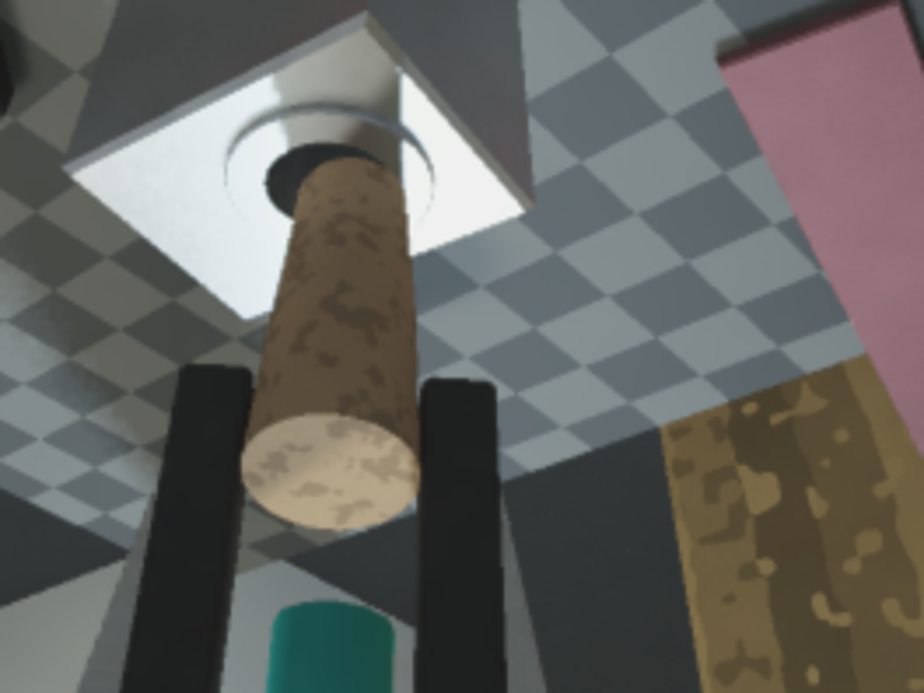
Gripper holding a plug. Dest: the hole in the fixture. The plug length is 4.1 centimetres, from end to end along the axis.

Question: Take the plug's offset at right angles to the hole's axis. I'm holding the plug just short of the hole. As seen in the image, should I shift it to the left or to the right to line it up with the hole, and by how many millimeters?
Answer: To the left, 3 mm
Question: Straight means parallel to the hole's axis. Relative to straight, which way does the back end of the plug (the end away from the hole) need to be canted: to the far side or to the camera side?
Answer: Far side
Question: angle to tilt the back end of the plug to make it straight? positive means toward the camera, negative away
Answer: -9.1°
